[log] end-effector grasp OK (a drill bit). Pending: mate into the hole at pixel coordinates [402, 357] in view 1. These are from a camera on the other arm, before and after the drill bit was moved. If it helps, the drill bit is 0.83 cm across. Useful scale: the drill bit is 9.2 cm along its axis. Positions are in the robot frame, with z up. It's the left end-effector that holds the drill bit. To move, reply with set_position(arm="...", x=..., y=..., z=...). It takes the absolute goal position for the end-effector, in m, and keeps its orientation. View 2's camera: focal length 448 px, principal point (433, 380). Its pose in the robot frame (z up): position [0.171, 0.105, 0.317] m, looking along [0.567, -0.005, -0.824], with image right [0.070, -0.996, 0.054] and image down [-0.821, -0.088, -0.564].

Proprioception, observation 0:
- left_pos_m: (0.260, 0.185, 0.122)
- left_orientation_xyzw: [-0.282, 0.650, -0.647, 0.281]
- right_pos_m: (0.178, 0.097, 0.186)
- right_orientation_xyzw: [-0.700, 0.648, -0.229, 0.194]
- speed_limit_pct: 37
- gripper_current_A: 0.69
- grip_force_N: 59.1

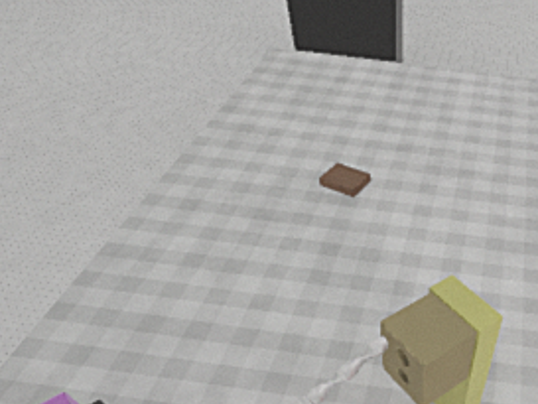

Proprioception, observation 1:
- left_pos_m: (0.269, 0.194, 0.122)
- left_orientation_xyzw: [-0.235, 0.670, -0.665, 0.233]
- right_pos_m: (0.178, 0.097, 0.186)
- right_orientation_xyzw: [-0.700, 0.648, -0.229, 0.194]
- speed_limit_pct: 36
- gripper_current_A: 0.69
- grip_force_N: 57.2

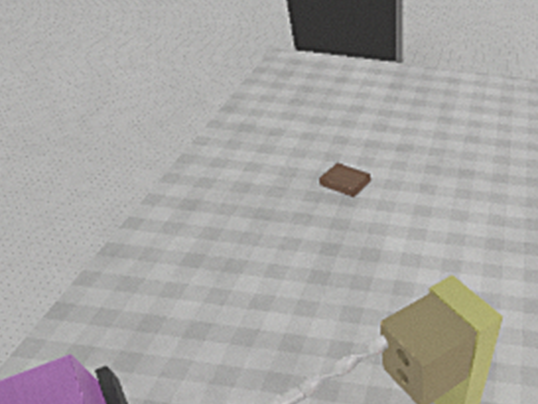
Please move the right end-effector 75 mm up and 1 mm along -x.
set_position(arm="right", x=0.177, y=0.097, z=0.261)
